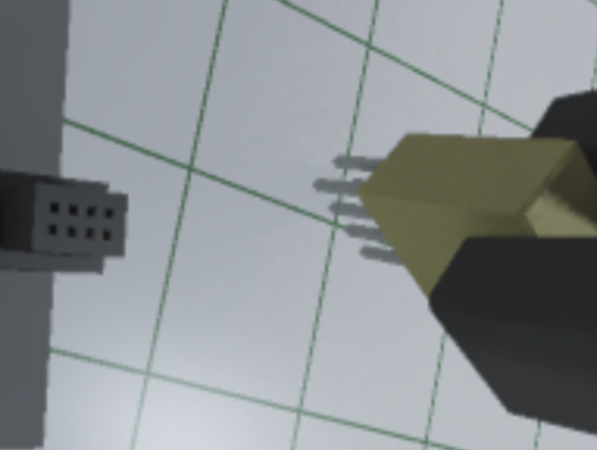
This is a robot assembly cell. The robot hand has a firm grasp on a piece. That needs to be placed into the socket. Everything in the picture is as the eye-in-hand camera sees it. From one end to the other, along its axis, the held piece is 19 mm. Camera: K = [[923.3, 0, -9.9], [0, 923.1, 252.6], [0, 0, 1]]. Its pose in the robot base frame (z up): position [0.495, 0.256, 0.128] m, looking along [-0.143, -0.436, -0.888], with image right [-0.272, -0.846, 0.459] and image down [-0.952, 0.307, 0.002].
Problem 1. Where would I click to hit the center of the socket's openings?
(81, 221)
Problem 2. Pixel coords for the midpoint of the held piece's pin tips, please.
(350, 207)
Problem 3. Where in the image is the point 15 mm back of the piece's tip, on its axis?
(522, 233)
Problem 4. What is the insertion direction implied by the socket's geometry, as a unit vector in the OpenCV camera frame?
[-0.46, 0.00, 0.89]
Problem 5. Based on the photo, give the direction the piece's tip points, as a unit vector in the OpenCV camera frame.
[-0.39, -0.16, 0.91]
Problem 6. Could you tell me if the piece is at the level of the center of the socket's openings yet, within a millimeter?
No
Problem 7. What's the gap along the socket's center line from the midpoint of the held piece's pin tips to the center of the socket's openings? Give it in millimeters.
39 mm
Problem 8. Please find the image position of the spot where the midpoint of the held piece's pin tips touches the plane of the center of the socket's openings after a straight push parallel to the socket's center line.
(81, 221)
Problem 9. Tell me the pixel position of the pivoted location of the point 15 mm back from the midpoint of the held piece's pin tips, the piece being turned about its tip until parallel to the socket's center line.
(536, 197)
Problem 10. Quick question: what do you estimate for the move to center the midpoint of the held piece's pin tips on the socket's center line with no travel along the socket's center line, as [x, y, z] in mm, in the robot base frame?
[0.0, -0.1, 0.0]
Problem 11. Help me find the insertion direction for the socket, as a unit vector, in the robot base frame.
[0.00, 0.00, -1.00]
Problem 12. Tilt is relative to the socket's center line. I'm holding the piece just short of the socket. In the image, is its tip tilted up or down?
Up
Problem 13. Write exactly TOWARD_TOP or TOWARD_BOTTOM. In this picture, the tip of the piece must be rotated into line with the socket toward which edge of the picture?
TOWARD_BOTTOM
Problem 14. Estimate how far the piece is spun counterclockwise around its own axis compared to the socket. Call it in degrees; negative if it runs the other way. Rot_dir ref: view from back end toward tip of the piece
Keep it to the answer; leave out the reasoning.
-39
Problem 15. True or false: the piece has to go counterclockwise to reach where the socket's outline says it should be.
True.
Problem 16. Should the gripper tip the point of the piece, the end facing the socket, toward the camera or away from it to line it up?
Toward the camera
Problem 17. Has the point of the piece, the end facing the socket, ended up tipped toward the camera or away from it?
Away from it
